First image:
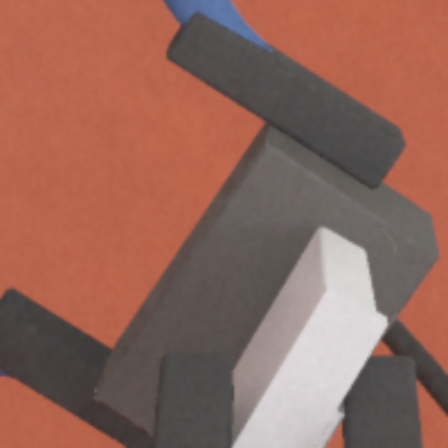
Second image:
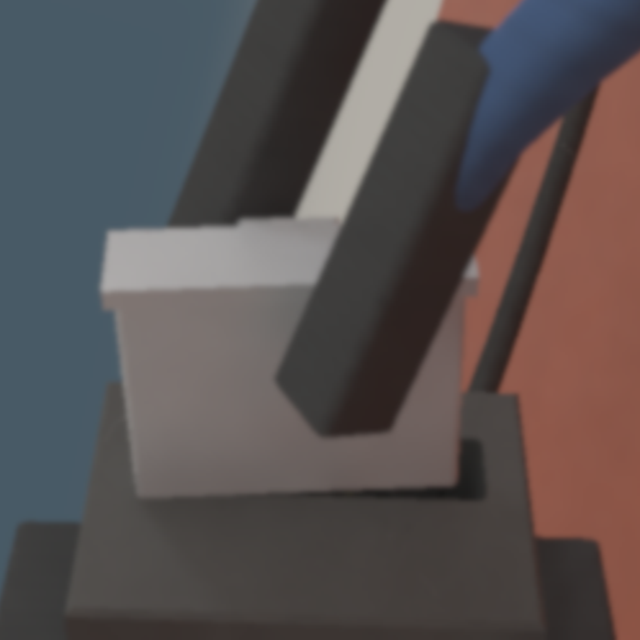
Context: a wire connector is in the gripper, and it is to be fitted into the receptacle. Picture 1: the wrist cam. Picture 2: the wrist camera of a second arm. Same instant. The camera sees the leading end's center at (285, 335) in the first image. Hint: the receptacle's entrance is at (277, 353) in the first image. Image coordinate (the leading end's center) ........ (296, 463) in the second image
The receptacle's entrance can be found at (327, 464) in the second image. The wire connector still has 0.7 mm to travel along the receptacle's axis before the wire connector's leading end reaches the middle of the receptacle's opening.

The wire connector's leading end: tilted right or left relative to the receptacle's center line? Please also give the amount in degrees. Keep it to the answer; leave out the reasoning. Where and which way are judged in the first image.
2° left

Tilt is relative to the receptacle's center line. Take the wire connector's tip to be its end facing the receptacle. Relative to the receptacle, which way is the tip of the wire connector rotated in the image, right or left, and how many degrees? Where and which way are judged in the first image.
Left, 2 degrees

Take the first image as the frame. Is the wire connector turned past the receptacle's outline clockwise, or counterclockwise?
counterclockwise

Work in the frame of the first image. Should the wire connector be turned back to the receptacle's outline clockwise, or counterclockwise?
clockwise

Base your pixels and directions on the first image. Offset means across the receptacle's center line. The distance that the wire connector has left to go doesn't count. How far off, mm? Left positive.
-0.7 mm

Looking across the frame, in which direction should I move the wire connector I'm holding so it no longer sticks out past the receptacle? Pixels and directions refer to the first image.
To the left.

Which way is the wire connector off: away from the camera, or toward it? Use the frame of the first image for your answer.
toward

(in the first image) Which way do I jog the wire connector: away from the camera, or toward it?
away

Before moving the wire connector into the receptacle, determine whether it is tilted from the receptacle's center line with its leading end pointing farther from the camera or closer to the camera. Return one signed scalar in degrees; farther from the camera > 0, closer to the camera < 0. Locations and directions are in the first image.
1

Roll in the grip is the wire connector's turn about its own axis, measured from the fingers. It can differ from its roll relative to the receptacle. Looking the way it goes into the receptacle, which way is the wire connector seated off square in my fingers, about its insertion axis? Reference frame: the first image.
Clockwise

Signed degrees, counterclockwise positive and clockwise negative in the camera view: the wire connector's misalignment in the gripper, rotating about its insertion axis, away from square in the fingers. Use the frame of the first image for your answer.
-30°
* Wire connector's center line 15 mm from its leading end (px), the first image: (285, 387)
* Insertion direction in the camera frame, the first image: [0.06, -0.09, 0.99]
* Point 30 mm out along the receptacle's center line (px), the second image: (337, 214)
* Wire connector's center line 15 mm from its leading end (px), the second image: (292, 342)
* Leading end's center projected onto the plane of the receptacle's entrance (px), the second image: (296, 469)
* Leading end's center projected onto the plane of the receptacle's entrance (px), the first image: (285, 332)

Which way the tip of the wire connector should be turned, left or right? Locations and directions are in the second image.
It should be turned to the left.

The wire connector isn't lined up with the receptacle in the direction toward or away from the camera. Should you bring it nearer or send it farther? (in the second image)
Farther

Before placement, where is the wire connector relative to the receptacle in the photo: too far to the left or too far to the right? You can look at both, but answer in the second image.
It's too far to the left.

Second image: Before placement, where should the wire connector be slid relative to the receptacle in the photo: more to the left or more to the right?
It should be slid more to the right.
